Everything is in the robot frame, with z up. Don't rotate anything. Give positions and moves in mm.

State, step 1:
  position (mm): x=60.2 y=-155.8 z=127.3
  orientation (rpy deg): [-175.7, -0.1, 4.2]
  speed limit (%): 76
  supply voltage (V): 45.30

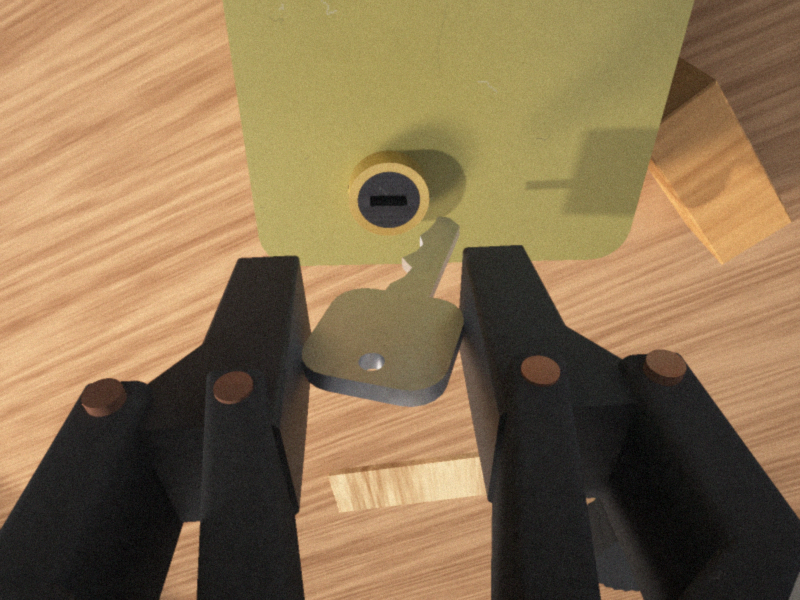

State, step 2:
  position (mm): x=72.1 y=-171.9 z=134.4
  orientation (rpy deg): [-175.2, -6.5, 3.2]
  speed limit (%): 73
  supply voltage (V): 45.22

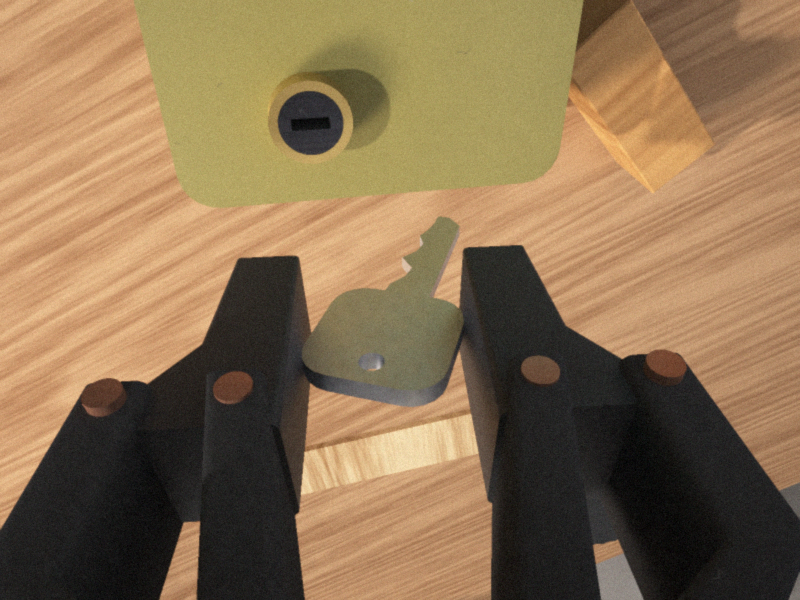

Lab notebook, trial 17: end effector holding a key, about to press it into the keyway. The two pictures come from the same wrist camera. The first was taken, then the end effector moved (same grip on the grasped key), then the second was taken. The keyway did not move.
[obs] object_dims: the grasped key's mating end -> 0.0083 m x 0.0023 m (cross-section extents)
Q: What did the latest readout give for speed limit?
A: 73%
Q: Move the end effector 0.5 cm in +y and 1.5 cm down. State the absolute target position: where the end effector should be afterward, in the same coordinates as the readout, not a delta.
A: x=72.1 y=-166.9 z=119.4
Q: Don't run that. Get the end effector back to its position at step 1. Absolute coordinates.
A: x=60.2 y=-155.8 z=127.3
